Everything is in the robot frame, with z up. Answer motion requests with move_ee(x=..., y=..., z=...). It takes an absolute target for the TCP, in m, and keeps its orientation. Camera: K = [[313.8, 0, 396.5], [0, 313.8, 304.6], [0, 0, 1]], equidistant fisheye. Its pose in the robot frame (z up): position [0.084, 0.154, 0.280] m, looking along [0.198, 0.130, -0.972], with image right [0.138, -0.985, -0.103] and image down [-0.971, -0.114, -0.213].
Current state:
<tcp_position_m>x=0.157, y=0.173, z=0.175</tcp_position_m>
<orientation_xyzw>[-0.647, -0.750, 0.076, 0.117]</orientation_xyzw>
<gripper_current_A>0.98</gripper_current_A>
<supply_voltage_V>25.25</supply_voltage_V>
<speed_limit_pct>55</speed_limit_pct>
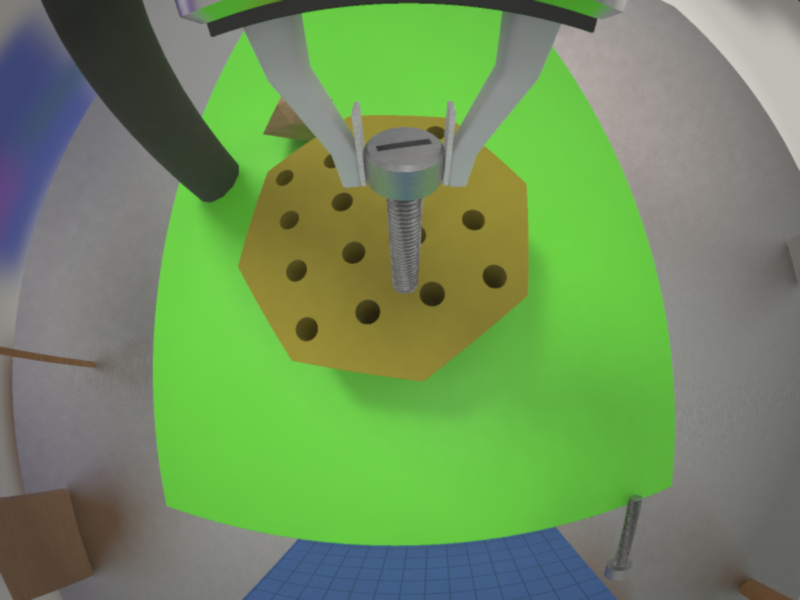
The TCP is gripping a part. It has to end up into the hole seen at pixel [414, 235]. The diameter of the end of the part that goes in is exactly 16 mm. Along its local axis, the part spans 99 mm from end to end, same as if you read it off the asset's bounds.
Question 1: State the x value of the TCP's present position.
0.157 m
